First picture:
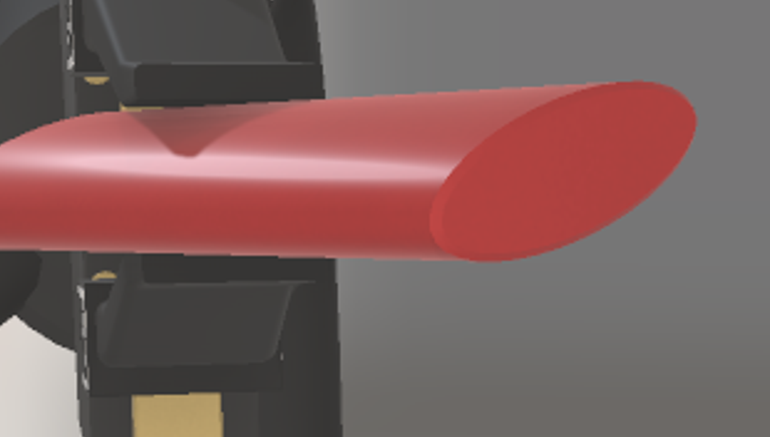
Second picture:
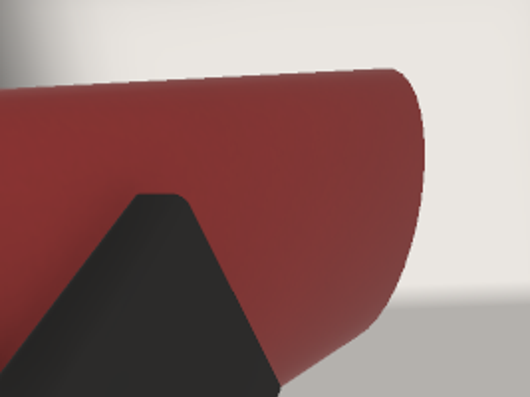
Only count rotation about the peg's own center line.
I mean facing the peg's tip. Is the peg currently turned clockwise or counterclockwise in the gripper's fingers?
Counterclockwise
